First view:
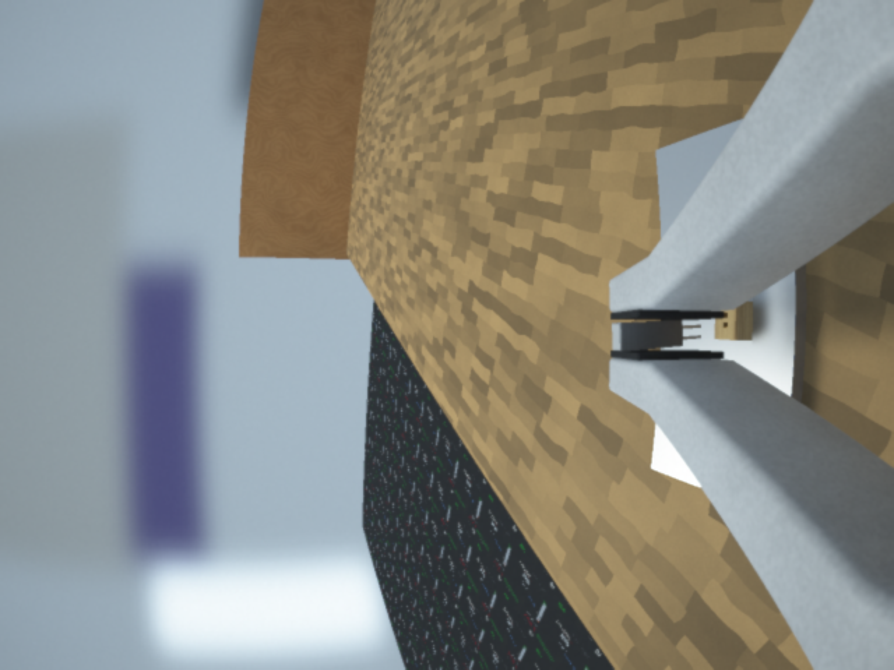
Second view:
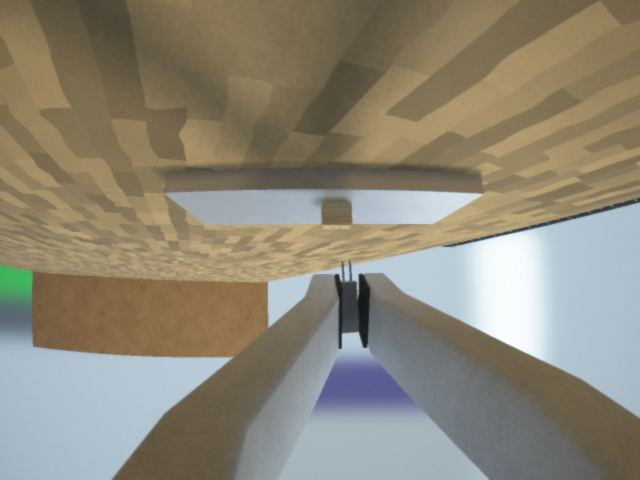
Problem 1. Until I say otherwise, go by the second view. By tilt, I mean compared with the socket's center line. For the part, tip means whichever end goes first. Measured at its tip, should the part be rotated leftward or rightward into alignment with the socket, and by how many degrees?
Rightward, 2°

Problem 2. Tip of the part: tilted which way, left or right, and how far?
2° to the left

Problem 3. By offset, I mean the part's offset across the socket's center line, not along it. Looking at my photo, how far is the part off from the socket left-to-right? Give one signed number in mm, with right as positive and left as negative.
+3 mm

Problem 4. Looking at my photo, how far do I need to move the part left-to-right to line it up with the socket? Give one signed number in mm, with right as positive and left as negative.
-3 mm

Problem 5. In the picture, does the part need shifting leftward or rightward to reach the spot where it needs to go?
It needs shifting leftward.

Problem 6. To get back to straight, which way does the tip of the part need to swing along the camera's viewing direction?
Away from the camera

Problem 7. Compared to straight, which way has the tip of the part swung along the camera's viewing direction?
Toward the camera

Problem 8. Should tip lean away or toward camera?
away
